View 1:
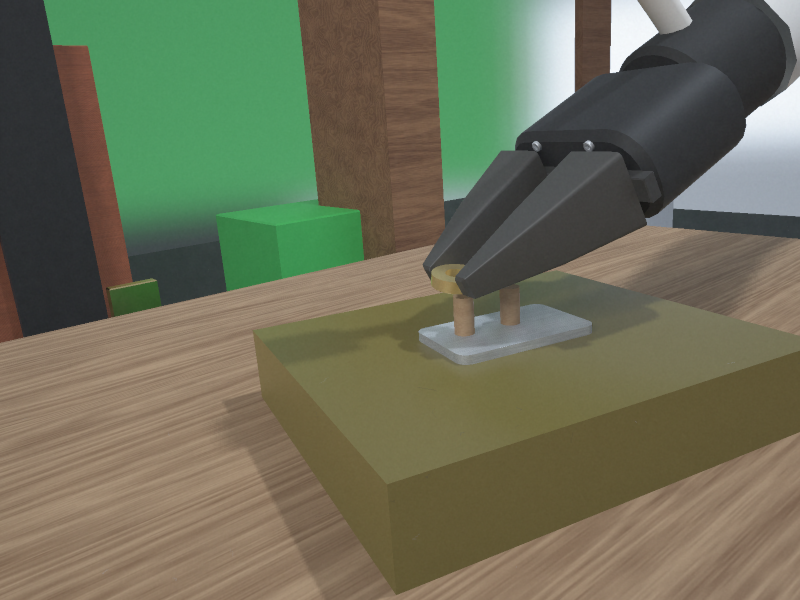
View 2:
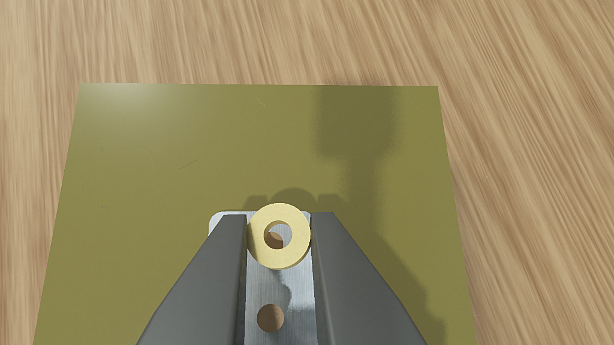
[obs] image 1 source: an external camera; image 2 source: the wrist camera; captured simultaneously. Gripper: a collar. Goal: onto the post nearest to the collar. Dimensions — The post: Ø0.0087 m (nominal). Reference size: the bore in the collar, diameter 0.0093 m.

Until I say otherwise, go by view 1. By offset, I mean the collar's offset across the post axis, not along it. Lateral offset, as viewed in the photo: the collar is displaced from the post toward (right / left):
Left

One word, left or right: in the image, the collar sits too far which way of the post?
left

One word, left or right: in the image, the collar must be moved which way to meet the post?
right

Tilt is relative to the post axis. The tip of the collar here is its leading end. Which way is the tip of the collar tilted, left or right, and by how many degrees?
Left, 4.6 degrees

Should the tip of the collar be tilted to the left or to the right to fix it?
The tip should be tilted to the right.

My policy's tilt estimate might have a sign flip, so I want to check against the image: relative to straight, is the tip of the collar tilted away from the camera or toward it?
The tip is tilted away from the camera.

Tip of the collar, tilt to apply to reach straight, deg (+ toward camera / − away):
8.1°

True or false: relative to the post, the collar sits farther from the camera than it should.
True

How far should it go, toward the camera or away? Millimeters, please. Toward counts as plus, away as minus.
+2.2 mm
